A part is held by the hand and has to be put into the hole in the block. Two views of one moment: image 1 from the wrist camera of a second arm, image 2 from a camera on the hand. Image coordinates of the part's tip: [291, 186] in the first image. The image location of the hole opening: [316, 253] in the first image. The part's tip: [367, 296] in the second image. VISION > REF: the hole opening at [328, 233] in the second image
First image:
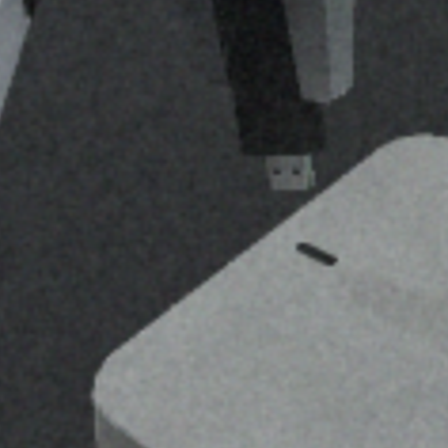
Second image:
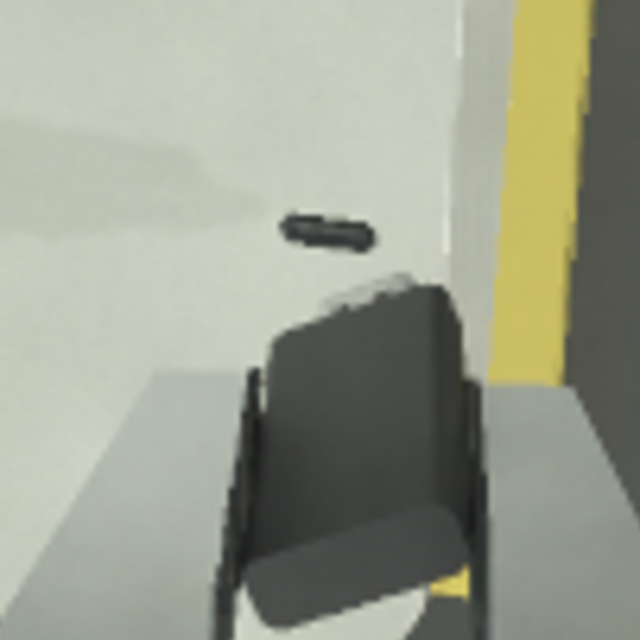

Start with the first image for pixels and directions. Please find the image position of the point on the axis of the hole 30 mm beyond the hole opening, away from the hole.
[316, 100]
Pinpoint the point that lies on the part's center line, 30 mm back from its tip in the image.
[266, 21]
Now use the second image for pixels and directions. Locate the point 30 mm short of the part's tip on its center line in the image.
[359, 491]
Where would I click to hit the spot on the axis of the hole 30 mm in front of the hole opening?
[226, 379]
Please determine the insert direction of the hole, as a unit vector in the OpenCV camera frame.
[0.21, -0.35, 0.92]
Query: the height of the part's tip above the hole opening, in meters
0.0106 m
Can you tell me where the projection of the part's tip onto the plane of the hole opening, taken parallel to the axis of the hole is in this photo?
[396, 248]
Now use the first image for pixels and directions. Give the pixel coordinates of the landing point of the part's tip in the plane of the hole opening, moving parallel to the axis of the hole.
[291, 238]
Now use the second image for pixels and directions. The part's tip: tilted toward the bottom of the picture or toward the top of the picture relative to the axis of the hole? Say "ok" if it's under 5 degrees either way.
ok
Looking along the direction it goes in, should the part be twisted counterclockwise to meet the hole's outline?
No.
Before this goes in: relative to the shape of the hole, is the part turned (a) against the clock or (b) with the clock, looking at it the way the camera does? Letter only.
a
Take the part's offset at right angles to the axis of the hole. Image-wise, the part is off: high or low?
Low
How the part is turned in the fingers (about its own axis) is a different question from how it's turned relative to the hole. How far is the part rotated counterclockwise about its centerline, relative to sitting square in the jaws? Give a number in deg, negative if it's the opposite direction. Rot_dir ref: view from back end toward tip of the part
24
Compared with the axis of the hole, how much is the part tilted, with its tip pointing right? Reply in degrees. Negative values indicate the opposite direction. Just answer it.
-12
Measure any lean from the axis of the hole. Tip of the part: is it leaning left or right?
Left.
